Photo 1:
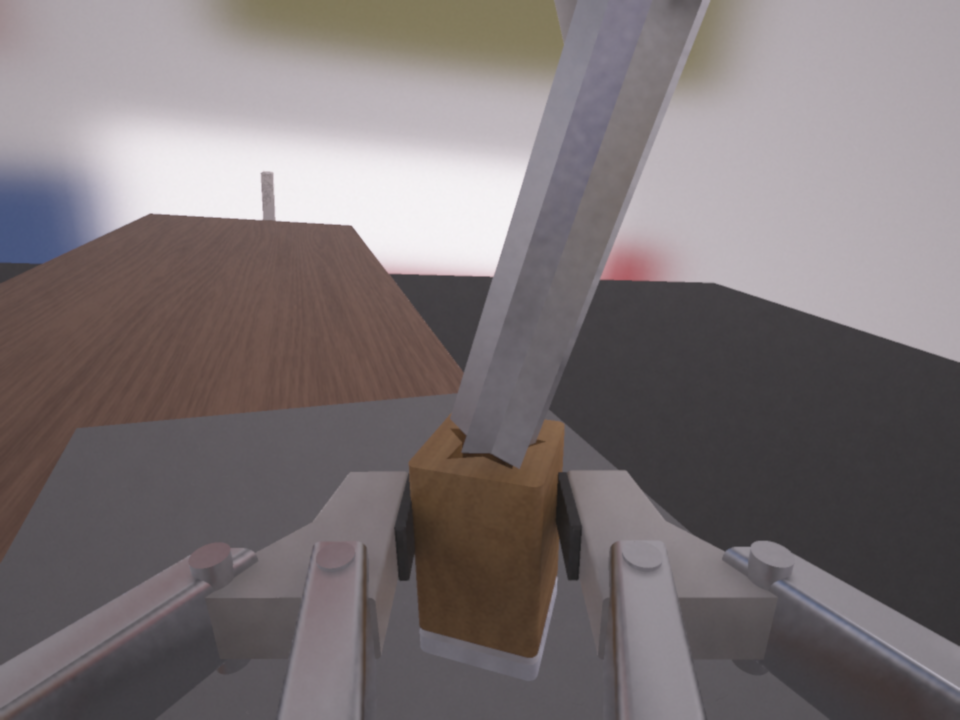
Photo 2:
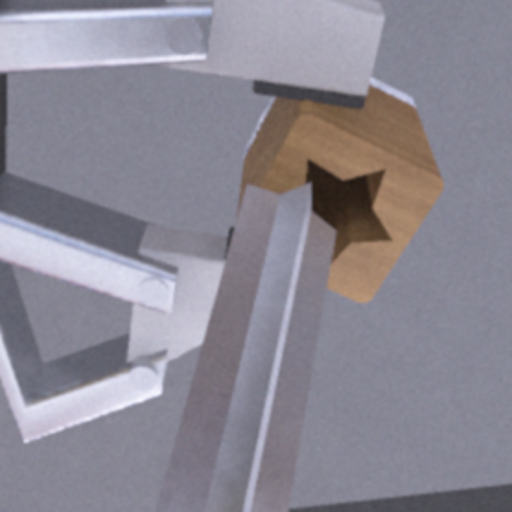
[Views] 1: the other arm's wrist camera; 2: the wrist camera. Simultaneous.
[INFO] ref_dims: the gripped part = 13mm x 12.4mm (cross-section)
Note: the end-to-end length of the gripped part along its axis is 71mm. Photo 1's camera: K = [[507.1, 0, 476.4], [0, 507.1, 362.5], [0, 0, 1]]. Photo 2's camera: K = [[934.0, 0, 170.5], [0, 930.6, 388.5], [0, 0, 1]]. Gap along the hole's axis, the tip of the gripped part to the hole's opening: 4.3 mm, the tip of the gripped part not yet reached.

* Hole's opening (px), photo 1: (491, 442)
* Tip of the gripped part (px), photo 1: (492, 438)
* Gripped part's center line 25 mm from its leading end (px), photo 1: (550, 272)
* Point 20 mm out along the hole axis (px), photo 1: (491, 319)
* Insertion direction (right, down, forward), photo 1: [0.01, 0.94, 0.33]
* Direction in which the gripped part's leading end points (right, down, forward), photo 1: [-0.27, 0.87, 0.40]
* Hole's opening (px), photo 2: (335, 213)
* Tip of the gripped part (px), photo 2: (283, 218)
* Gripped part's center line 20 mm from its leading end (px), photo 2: (258, 329)
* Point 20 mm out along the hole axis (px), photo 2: (342, 283)
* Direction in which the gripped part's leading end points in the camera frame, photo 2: [0.22, -0.75, 0.63]
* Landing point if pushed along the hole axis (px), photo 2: (284, 205)
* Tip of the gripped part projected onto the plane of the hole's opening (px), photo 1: (492, 464)
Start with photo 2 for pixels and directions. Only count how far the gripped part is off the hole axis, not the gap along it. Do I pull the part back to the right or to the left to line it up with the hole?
right
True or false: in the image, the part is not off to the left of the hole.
False
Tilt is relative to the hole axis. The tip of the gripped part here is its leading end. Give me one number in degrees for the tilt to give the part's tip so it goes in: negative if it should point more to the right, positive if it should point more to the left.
+8.7°
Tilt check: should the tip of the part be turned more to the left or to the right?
left
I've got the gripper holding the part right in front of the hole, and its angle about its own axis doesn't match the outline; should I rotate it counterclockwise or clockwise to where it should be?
Rotate it 14.6° clockwise.
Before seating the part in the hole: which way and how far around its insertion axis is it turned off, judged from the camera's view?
counterclockwise 14.6°
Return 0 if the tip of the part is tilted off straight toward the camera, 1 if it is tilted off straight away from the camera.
0
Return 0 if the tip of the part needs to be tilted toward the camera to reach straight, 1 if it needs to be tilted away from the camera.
1
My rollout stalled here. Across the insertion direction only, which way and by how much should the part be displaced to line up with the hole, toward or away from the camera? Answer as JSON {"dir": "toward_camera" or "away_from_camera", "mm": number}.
{"dir": "away_from_camera", "mm": 1.6}
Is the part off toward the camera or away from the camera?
toward the camera
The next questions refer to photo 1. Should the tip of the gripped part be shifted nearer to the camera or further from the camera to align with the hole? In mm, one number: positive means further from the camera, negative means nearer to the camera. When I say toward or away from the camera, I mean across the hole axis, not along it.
6.9
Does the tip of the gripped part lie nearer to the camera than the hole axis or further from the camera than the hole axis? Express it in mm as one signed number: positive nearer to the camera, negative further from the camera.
6.9
